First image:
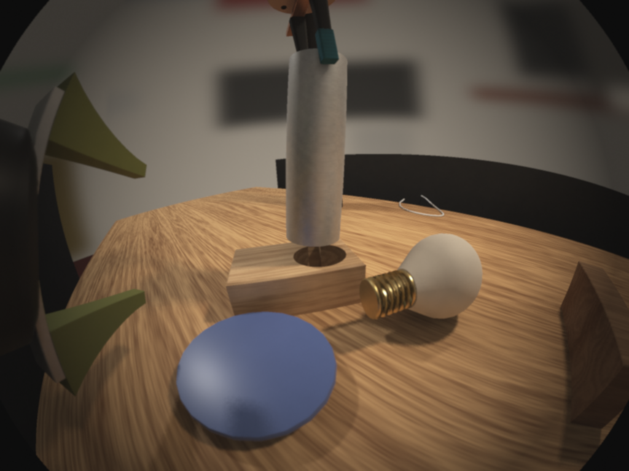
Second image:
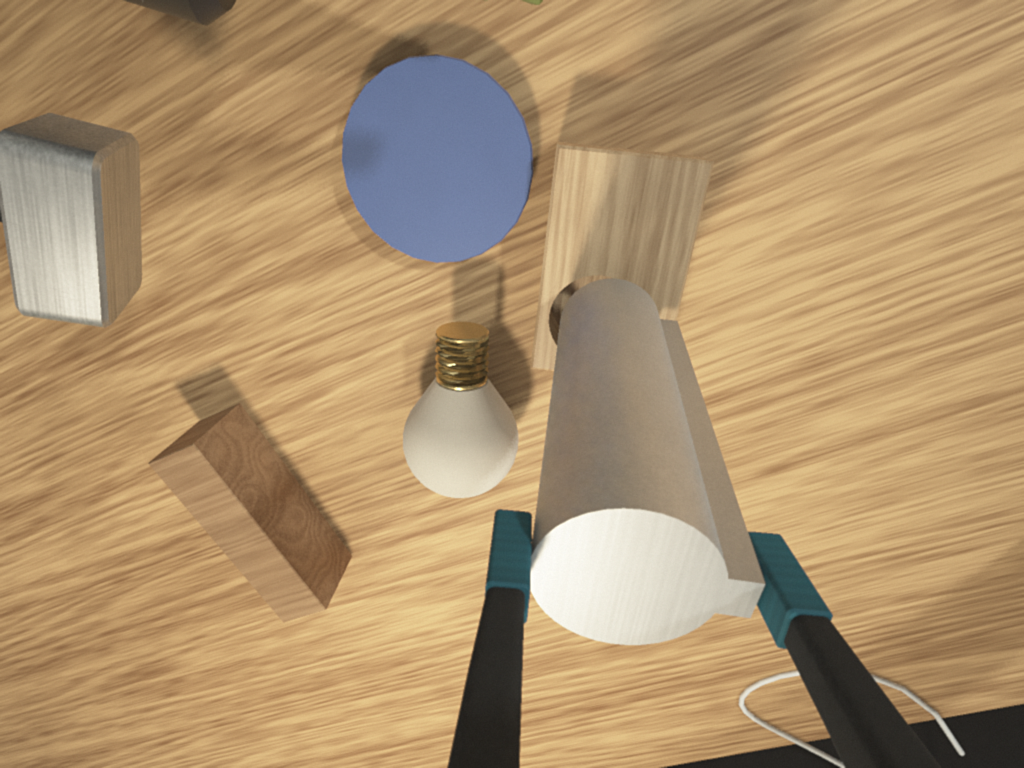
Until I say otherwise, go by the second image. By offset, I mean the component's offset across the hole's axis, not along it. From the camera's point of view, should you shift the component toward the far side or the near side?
The far side
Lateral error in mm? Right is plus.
5.6 mm
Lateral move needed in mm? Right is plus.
-5.6 mm
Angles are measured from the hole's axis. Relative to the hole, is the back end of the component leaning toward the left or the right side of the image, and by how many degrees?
Toward the left side, 3.4 degrees
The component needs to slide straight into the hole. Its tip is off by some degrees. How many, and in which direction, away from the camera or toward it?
3.5 degrees, toward the camera.
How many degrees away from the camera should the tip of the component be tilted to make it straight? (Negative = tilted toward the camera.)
3.5°
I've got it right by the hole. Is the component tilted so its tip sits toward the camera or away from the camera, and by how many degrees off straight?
Tip toward the camera, 3.5°
